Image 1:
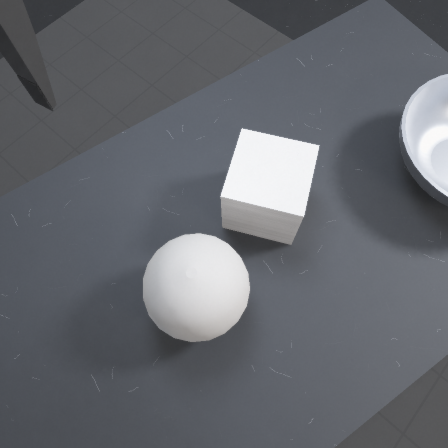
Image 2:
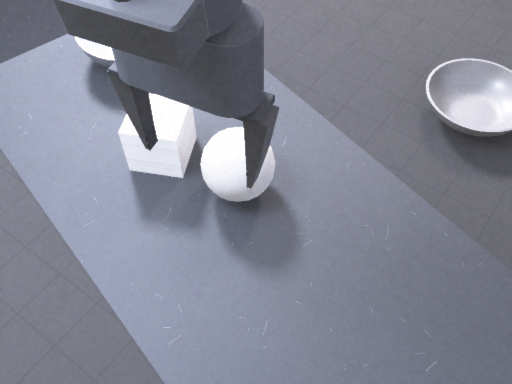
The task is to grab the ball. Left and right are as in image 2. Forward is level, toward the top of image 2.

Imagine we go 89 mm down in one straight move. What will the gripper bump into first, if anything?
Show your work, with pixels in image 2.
Path of the gripper's tip: (200, 163) to (210, 230)
Height above the table: 146 mm to 56 mm
Nothing is in the way.
Answer: Nothing
